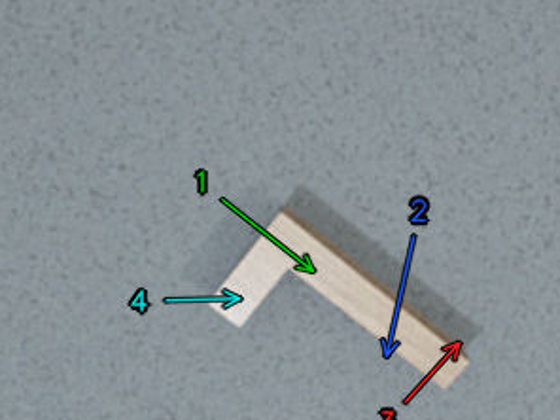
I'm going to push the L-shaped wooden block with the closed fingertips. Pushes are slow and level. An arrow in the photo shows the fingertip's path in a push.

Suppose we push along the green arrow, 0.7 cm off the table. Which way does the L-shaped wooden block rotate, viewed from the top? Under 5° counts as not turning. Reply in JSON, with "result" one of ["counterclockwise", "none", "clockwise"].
{"result": "none"}

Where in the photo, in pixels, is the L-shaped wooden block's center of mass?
(338, 293)

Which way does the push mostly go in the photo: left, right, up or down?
right
